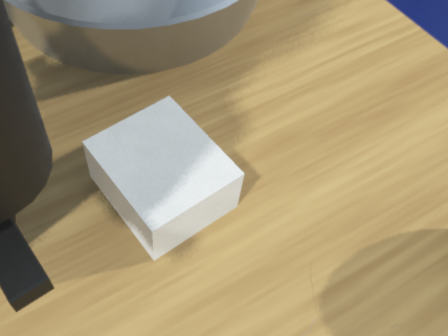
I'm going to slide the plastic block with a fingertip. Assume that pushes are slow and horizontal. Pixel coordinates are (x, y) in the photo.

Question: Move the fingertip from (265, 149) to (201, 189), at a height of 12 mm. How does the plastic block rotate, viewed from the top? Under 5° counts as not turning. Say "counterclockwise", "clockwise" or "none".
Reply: clockwise
